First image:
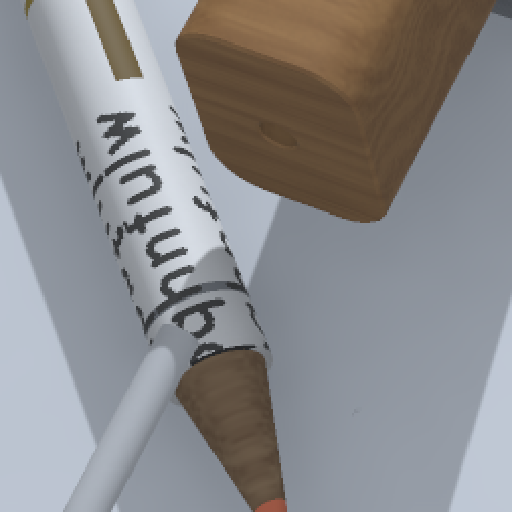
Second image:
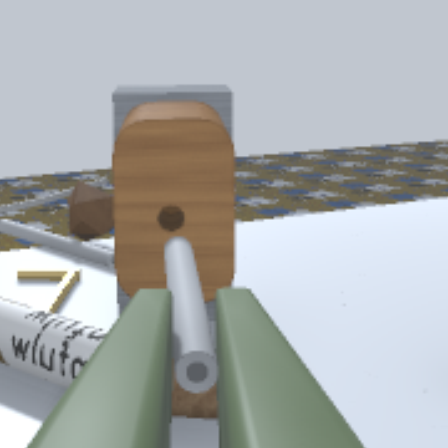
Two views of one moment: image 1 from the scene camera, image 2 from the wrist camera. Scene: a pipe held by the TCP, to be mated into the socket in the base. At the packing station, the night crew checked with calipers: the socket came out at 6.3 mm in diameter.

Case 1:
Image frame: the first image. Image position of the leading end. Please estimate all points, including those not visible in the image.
(179, 335)

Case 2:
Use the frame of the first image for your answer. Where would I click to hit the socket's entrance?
(277, 136)

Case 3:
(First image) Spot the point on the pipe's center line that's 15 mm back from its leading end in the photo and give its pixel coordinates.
(132, 424)

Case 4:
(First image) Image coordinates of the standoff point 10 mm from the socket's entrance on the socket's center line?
(247, 191)

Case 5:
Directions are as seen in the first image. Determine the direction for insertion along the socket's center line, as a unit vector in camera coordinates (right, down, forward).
[0.37, -0.79, 0.49]

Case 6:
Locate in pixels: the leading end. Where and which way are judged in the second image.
(178, 250)

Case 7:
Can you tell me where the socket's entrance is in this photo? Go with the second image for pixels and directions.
(171, 218)

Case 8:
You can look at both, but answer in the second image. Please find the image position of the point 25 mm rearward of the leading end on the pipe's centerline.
(182, 275)

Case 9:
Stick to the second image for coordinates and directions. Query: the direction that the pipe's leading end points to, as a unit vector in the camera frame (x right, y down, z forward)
[-0.01, -0.19, 0.98]

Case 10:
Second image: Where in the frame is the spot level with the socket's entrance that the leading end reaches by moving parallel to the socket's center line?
(177, 218)

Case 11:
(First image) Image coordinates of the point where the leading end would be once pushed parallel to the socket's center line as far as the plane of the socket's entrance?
(286, 139)

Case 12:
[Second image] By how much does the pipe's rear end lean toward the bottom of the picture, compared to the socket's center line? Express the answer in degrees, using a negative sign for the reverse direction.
-2

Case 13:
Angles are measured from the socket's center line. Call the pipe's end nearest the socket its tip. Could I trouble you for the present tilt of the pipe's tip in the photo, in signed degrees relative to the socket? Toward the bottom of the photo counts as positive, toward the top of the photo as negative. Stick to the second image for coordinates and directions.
+2°
